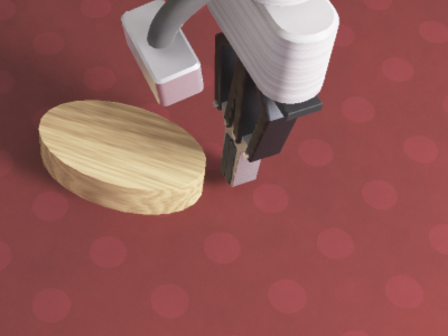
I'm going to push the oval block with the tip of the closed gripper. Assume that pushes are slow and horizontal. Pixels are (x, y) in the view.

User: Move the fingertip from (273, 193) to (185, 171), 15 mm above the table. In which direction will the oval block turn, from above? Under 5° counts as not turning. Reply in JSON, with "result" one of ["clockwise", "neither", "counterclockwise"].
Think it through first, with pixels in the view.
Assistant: In the view, it goes mostly left.
The center of mass is at (121, 156).
The push's line passes through the center of mass.
Pushing left, through the center of mass, slides it with almost no turn.
Answer: {"result": "neither"}
